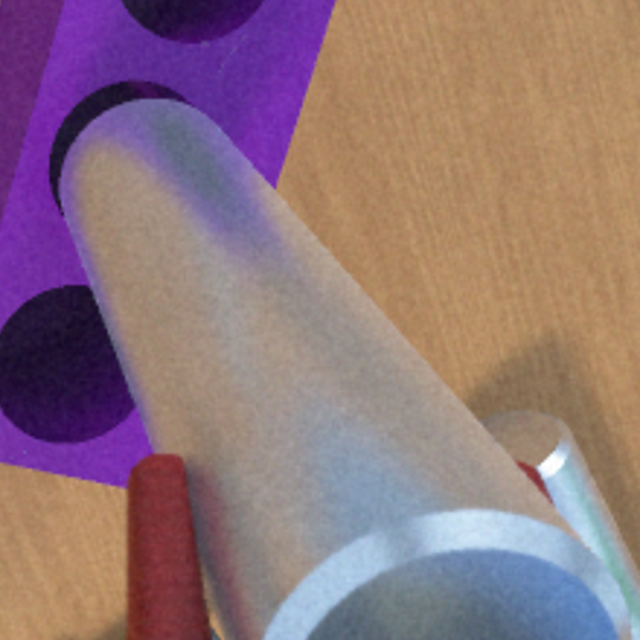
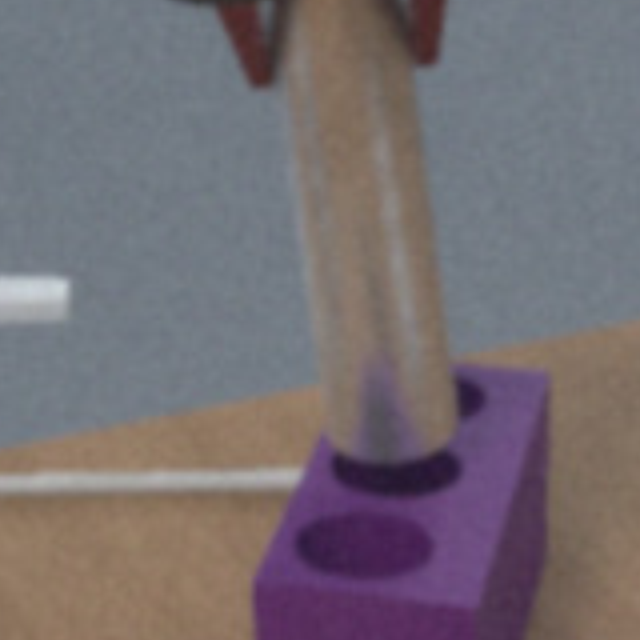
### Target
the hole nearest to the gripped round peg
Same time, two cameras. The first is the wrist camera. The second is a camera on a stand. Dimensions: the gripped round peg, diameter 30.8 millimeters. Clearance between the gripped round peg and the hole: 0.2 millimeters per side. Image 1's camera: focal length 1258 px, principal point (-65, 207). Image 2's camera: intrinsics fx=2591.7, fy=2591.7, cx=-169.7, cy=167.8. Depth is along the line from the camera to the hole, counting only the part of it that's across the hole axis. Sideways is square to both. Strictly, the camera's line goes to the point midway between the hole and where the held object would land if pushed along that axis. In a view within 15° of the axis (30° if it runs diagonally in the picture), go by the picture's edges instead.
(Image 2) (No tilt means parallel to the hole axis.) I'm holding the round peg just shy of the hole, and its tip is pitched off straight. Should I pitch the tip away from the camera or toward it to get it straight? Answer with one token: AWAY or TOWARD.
TOWARD
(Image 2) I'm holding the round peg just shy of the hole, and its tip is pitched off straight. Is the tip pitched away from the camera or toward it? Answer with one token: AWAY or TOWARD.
AWAY
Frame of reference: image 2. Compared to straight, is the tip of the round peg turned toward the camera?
No
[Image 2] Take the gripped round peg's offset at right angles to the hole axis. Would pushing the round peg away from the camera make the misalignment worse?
No
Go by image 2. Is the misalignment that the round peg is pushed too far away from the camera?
No
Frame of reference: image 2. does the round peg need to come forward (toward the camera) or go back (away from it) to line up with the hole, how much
back, 1 mm
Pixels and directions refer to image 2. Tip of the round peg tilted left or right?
Right
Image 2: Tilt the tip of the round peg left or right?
Left
